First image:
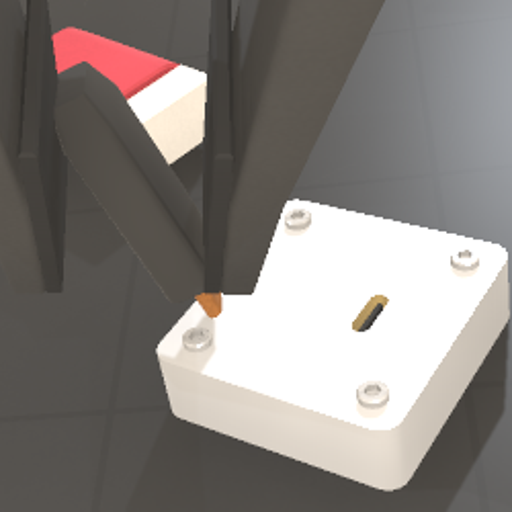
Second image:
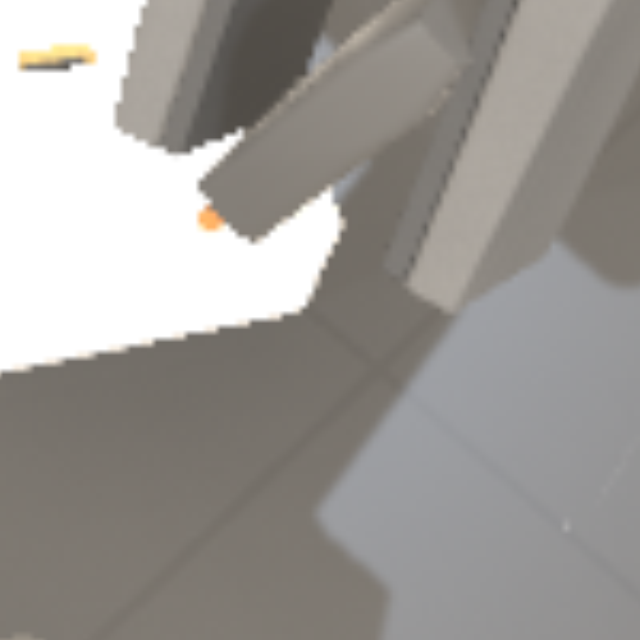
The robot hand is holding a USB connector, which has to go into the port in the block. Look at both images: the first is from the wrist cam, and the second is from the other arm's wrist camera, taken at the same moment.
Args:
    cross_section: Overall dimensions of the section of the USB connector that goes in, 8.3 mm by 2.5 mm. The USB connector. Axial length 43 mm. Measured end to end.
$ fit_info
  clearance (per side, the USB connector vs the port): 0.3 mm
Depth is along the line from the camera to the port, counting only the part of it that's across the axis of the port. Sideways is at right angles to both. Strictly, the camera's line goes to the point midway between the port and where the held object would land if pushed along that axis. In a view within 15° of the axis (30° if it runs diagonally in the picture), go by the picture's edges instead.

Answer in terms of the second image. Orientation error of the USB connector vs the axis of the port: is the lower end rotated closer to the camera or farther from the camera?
Farther
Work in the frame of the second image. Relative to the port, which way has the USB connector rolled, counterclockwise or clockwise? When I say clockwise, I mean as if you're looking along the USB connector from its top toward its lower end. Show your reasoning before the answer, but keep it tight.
Across its lower end, its midline runs from (215, 195) to (233, 214)
Matched to the port, that would run from (220, 192) to (228, 217)
So it's rolled about 34° counterclockwise
=> Counterclockwise
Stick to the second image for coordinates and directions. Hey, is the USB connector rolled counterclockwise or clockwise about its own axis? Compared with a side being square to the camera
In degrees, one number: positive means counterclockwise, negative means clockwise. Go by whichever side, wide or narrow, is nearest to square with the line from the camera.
7
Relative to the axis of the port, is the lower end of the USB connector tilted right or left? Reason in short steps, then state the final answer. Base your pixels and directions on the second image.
Lower end at (224, 204)
30 mm back along its center line: (385, 77)
If it were straight, that would be at (303, 5)
The difference has a component of 100.6 px right
At about 11.67 px/mm, that's 100.6 / 11.67 = 8.6 mm
Its top leans asin(8.6 / 30) = 17° that way, so its lower end points left
=> Left
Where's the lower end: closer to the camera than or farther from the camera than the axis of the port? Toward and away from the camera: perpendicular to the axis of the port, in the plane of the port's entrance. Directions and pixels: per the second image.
Closer
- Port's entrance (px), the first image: (370, 313)
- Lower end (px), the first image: (215, 300)
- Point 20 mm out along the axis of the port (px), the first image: (356, 206)
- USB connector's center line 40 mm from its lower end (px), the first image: (81, 104)
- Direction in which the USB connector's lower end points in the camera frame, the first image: [0.49, 0.71, 0.51]
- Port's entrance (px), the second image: (56, 58)
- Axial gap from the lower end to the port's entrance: 2.6 mm
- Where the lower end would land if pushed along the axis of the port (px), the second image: (218, 220)
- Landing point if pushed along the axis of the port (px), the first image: (217, 313)
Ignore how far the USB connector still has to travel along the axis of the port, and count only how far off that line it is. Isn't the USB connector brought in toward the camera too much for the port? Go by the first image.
No
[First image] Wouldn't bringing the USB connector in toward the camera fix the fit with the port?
Yes
